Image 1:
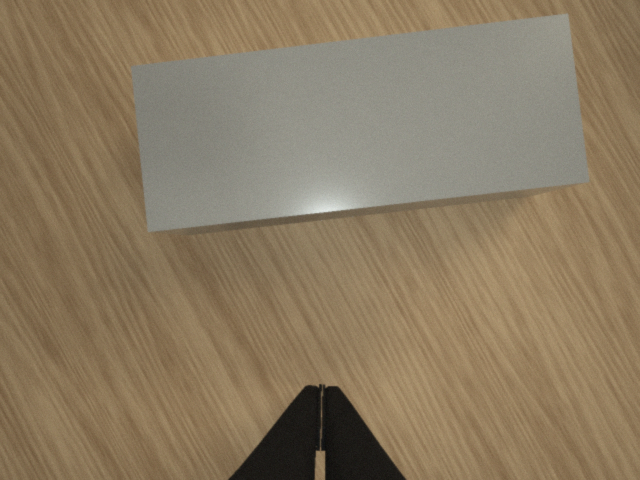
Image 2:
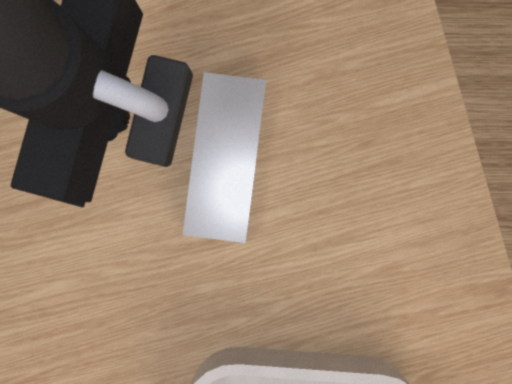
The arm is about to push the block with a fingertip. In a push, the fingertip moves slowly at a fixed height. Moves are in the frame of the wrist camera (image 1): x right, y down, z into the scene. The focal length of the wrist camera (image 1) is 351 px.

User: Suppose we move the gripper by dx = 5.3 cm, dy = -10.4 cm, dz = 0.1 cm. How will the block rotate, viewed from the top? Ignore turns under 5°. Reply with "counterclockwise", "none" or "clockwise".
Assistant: counterclockwise
